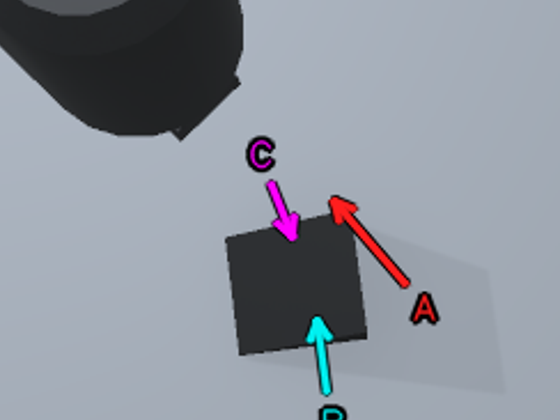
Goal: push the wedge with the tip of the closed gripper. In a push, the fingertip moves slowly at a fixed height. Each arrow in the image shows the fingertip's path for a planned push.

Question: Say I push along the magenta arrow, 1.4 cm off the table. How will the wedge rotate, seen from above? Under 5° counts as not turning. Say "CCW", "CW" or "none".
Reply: none
